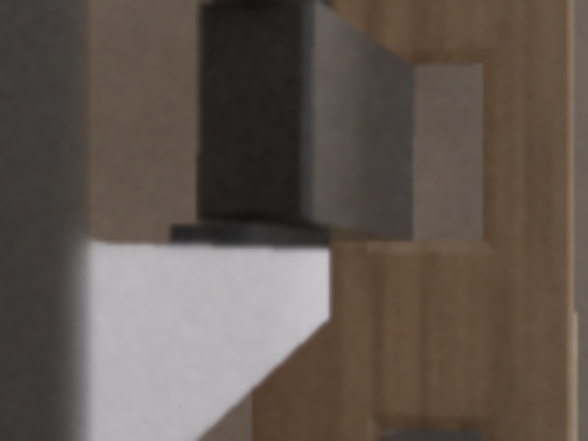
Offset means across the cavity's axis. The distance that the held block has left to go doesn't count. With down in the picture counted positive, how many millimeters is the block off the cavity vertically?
1 mm
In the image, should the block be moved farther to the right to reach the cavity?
Yes
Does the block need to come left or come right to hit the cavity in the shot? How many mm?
Right, 4 mm
